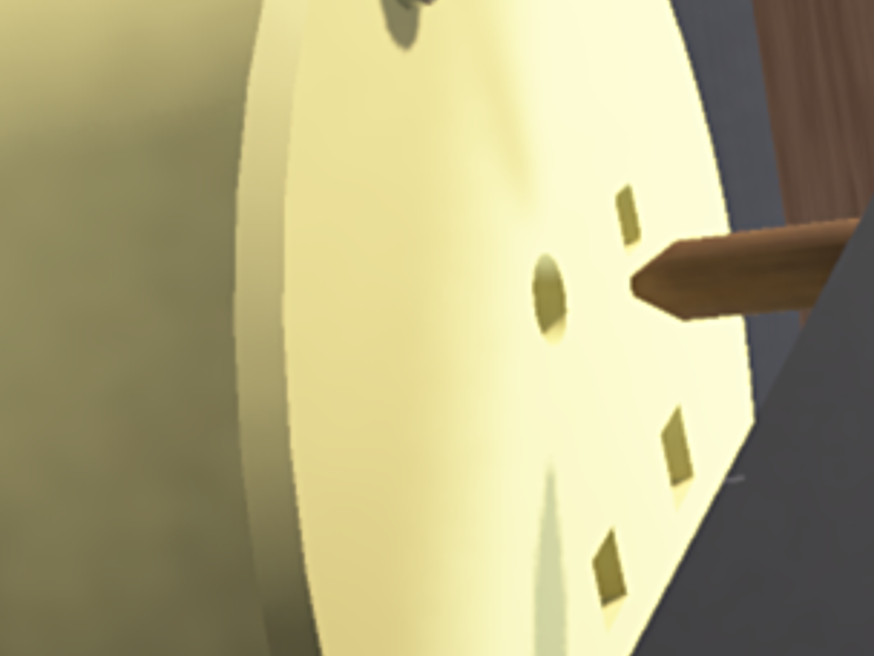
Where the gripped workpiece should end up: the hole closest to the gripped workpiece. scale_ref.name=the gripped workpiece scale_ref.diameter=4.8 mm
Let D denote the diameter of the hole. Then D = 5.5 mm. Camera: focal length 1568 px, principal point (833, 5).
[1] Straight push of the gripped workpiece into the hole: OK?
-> Yes. It's lined up and straight, so push it straight in.
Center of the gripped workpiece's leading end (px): (633, 285)
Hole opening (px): (550, 299)
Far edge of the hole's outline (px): (566, 297)
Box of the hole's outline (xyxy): [532, 253, 567, 346]
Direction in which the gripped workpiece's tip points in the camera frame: [-0.97, 0.14, 0.18]
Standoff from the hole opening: 5.1 mm
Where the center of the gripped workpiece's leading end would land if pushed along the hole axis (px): (550, 298)
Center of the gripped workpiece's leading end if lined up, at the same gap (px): (633, 287)
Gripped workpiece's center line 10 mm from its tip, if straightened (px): (799, 261)
